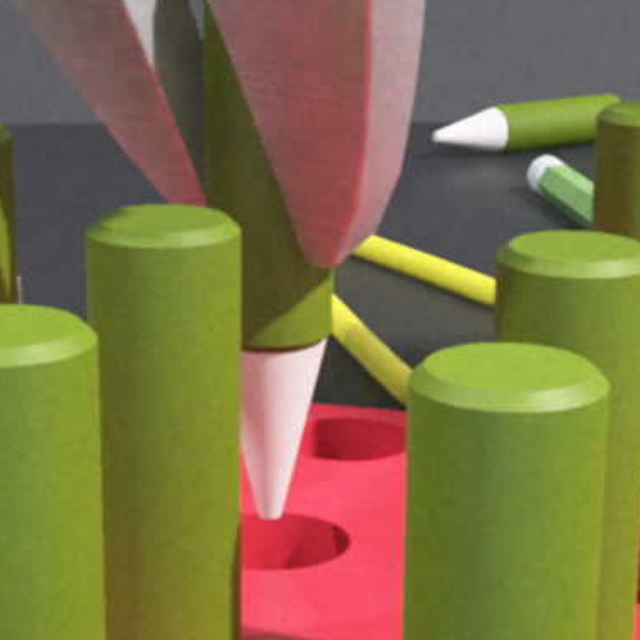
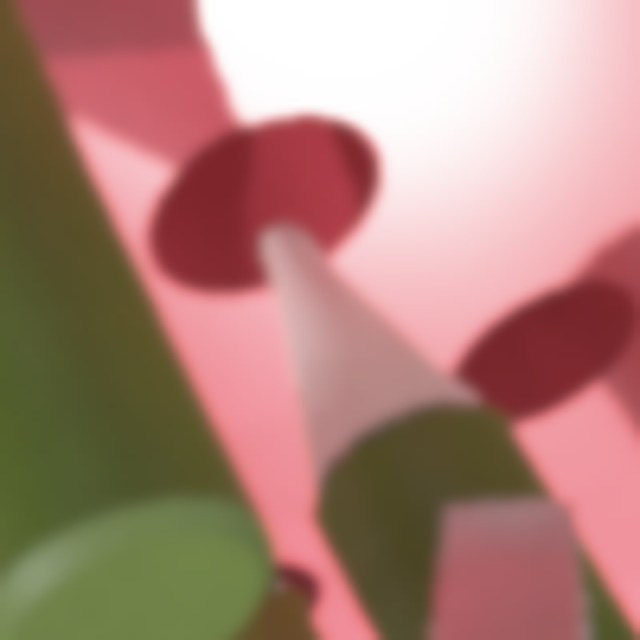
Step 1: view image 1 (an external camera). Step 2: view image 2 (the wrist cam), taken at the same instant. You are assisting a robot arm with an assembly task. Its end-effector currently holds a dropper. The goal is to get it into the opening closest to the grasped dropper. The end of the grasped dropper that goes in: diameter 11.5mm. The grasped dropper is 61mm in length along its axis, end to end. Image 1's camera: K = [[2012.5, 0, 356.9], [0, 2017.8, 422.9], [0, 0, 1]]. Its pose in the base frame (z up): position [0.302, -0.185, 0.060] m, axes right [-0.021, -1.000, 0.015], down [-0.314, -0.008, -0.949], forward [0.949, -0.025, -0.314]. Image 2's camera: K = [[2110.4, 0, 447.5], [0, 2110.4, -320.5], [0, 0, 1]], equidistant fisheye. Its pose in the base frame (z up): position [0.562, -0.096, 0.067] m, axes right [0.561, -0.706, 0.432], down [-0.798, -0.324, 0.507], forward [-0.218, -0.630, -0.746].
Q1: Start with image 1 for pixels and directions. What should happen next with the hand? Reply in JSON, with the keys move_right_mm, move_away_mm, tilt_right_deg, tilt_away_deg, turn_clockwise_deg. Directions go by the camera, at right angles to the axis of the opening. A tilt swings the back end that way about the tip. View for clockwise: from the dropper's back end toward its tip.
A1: {"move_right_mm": 0.3, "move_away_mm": 0.1, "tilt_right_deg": 0, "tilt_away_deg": 0, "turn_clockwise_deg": 0}

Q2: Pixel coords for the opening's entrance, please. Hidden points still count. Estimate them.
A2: (272, 540)

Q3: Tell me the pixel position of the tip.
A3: (269, 514)

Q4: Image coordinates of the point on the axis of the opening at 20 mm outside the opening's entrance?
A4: (272, 358)

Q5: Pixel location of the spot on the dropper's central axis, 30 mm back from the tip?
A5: (269, 235)

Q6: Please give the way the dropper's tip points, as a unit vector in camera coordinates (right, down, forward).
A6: [-0.01, 0.95, 0.32]

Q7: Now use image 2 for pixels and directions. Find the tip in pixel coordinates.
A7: (280, 238)

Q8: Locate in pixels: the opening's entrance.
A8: (267, 207)

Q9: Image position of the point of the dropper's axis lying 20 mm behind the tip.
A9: (412, 475)

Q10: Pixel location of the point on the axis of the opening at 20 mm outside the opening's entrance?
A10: (397, 437)

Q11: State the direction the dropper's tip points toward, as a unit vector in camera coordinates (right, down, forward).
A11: [-0.43, -0.51, 0.75]

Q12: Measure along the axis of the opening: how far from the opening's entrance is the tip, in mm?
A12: 2.9 mm

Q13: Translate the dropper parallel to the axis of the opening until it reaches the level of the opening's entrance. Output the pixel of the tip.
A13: (263, 207)

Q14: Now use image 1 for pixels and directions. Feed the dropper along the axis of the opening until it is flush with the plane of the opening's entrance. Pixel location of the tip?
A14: (269, 540)
